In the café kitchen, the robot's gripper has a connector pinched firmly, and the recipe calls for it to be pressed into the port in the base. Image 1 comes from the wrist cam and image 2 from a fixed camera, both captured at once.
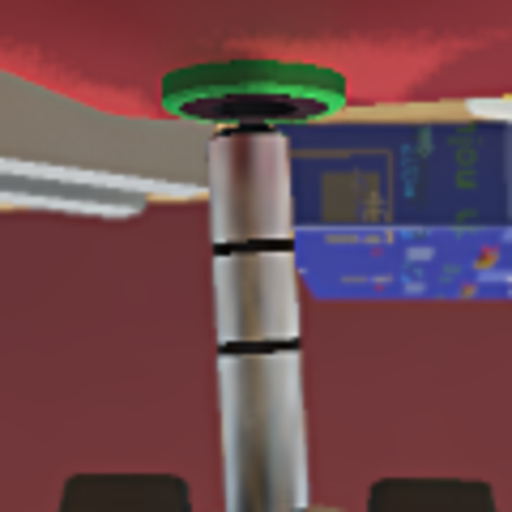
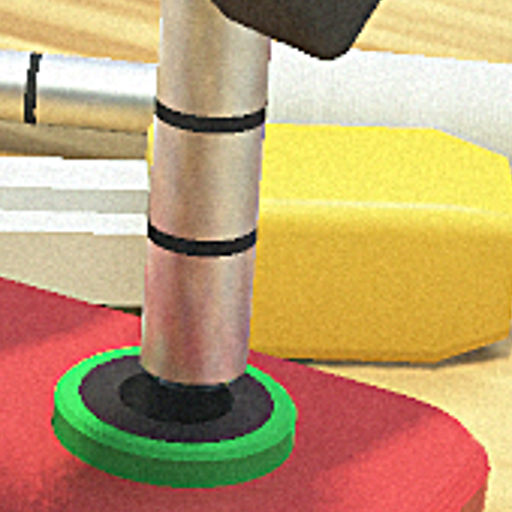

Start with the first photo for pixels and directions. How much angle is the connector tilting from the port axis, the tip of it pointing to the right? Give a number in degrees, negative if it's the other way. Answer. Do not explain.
-2
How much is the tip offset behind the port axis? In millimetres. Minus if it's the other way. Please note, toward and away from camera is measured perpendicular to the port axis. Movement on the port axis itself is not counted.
1
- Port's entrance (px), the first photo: [254, 108]
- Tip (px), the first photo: [246, 129]
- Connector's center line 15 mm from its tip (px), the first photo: [257, 320]
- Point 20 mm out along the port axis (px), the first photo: [257, 366]
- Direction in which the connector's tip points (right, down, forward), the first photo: [-0.06, -0.99, 0.12]
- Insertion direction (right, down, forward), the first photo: [-0.02, -0.99, 0.12]
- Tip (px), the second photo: [192, 376]
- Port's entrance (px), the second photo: [176, 397]
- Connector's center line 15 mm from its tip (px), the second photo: [208, 138]
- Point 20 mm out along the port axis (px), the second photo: [209, 83]
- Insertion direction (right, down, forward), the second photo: [-0.07, 0.87, 0.49]
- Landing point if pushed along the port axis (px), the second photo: [189, 398]
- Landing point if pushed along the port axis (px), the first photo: [246, 110]
